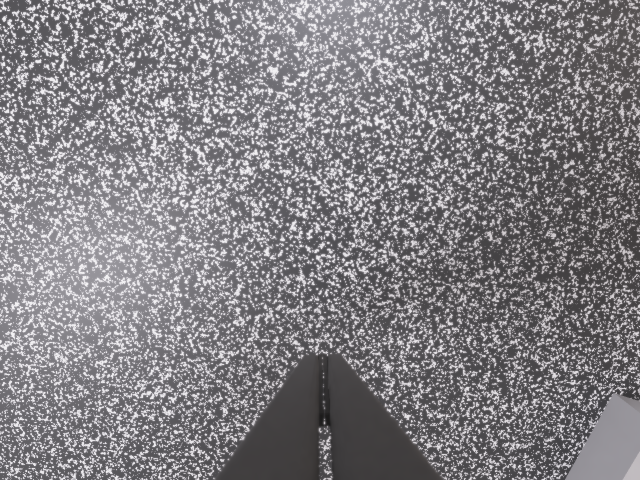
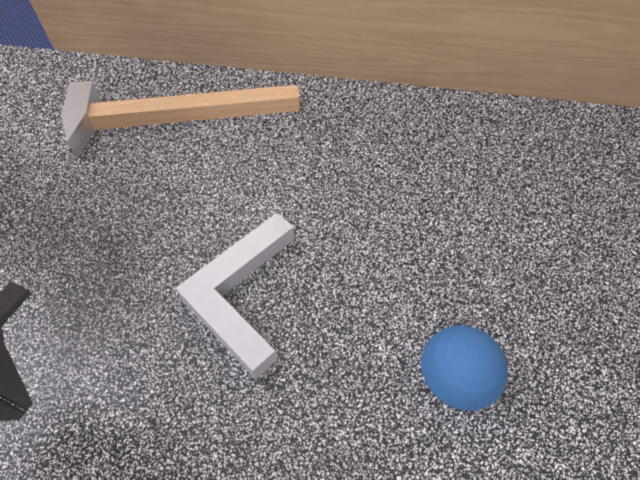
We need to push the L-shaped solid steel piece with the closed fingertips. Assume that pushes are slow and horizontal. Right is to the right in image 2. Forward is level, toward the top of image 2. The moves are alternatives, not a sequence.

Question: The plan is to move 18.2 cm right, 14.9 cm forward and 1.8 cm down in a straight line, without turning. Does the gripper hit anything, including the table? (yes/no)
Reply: yes

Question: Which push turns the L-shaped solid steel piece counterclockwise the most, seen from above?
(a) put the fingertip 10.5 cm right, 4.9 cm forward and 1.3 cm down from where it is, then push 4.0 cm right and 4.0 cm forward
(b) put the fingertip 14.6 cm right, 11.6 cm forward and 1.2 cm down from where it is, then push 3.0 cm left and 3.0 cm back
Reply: (a)

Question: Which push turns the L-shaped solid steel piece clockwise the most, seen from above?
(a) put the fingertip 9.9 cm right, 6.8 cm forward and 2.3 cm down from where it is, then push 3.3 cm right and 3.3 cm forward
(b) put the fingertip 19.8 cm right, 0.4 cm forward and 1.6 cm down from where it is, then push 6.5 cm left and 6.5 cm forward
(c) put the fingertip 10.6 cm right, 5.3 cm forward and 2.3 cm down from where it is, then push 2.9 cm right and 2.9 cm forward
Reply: (b)

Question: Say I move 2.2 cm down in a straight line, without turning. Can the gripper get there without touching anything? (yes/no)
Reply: yes

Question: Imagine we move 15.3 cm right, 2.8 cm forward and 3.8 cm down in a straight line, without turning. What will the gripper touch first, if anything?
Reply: The table
